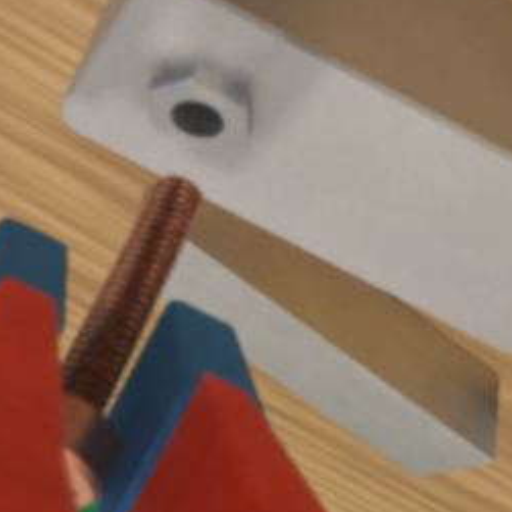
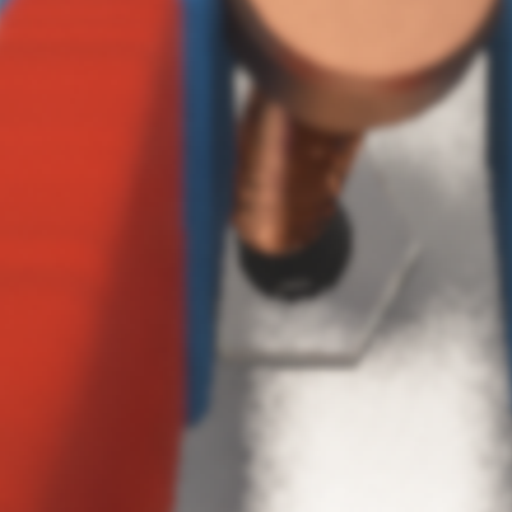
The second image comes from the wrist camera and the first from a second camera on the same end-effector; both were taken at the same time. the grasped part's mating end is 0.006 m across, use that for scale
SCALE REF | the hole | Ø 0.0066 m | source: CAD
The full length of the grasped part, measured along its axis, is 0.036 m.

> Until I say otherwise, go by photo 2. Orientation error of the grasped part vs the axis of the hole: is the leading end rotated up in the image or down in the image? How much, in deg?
up, 1 degree

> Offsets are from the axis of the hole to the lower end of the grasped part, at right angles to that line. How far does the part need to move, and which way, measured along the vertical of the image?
0.7 mm toward the top

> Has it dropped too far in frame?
Yes

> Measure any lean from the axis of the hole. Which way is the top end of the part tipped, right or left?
It's tipped right.

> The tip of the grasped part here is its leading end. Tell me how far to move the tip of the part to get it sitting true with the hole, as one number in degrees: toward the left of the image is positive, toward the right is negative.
-7°
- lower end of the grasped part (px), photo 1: (180, 192)
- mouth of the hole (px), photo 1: (197, 119)
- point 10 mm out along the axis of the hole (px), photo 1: (176, 184)
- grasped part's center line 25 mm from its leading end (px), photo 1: (88, 375)
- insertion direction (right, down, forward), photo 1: [0.31, -0.70, 0.65]
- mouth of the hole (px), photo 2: (294, 240)
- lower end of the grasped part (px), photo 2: (277, 193)
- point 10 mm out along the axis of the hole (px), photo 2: (289, 186)
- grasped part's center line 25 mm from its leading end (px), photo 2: (337, 31)
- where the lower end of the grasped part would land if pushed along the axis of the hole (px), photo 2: (283, 253)
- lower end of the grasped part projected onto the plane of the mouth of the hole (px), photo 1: (203, 118)

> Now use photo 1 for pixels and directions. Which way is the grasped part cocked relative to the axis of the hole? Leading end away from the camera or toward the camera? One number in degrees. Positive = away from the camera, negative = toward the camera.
3

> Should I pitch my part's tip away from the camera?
No.
